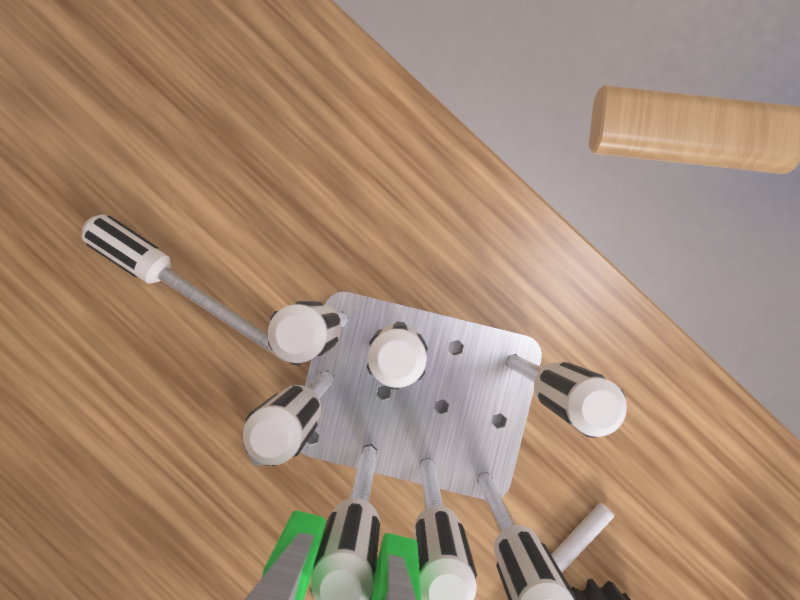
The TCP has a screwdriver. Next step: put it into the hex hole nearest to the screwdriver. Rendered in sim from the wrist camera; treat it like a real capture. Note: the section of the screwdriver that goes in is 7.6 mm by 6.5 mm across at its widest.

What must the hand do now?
It's lined up and straight, so guide it straight in.

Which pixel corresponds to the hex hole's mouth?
[369, 451]

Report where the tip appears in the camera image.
[369, 452]

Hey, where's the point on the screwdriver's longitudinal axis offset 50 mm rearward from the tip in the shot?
[361, 489]

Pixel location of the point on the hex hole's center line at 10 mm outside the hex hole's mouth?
[368, 457]

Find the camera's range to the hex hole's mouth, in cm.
27.0 cm

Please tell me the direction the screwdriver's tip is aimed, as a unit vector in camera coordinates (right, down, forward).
[0.00, 0.00, 1.00]

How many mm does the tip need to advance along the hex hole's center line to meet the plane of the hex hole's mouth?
2 mm

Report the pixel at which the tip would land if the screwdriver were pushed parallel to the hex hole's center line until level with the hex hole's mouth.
[369, 451]
